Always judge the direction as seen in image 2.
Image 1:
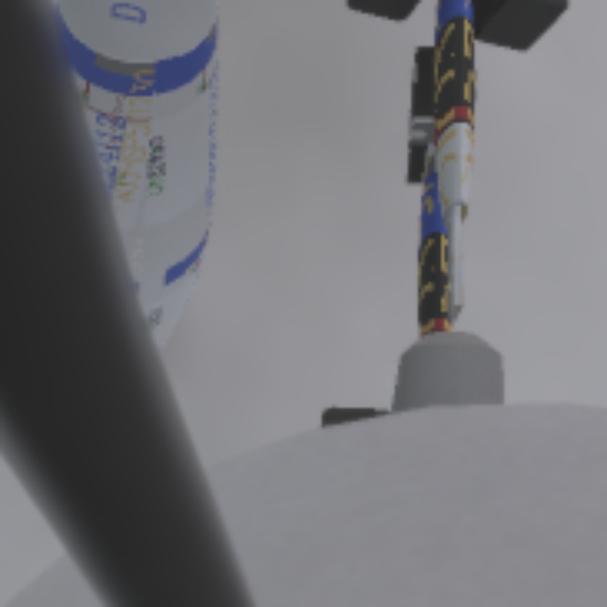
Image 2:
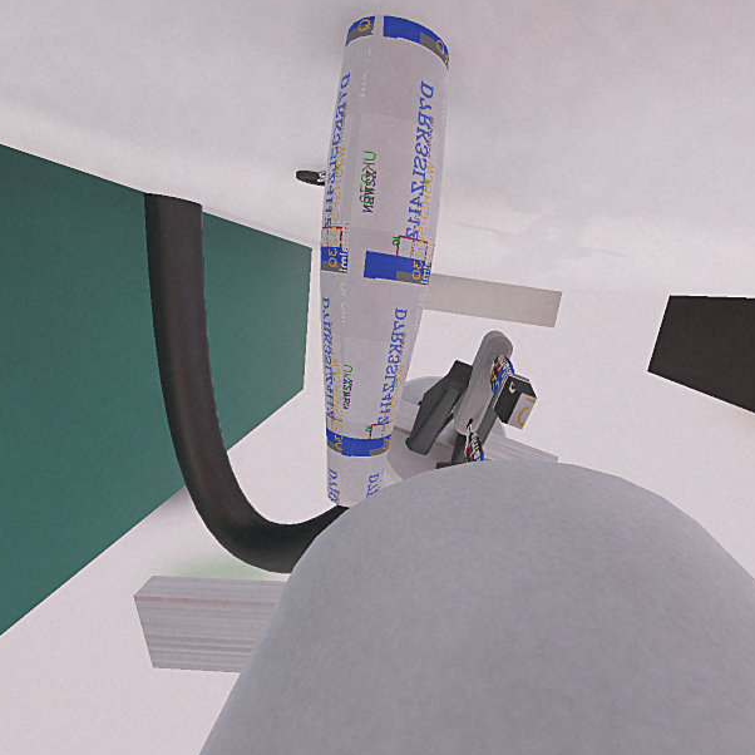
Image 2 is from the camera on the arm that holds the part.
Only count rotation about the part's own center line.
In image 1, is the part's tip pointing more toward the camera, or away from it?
toward

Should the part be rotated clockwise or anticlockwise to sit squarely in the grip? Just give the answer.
anticlockwise
